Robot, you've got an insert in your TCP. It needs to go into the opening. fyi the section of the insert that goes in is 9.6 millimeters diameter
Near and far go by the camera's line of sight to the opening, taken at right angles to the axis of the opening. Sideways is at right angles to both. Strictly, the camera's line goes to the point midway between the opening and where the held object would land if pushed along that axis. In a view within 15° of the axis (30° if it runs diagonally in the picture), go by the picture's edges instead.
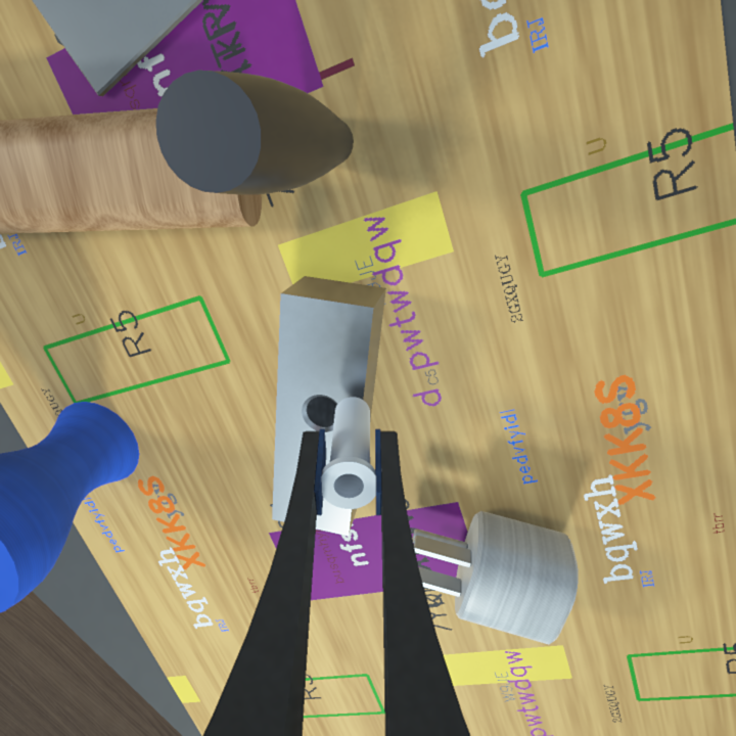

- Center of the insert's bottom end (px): [352, 412]
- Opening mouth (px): [321, 413]
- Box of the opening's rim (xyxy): [305, 398, 338, 428]
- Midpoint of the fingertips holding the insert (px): [350, 441]
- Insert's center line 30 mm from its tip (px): [349, 479]
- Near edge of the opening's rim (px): [328, 400]
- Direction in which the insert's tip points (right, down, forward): [0.00, -0.43, 0.90]
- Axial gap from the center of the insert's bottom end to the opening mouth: 5 mm
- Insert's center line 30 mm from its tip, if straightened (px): [324, 472]
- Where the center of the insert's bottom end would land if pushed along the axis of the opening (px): [356, 404]
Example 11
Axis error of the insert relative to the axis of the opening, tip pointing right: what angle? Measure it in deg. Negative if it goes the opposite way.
-11
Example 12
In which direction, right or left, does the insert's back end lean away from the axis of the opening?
Right
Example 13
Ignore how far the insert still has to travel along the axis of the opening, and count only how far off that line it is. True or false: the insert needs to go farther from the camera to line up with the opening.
True
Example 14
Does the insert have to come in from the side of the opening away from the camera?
No
